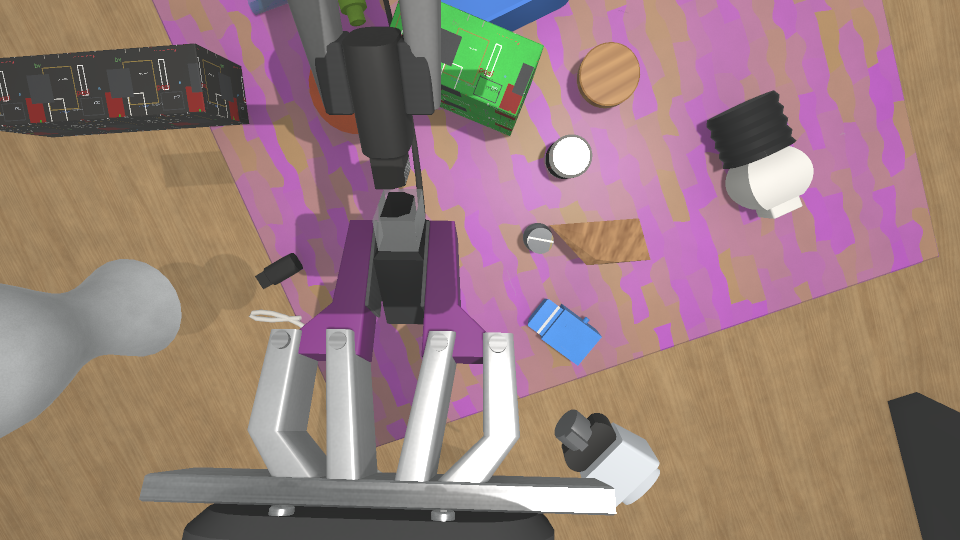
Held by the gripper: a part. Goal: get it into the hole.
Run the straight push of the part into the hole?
Yes. It's lined up and straight, so push it straight in.
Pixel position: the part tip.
[394, 177]
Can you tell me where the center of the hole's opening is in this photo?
[398, 204]
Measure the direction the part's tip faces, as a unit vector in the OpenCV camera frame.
[0.01, 0.75, 0.66]
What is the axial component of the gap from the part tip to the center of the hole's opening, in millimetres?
8.4 mm
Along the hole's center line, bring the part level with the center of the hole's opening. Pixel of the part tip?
[398, 204]
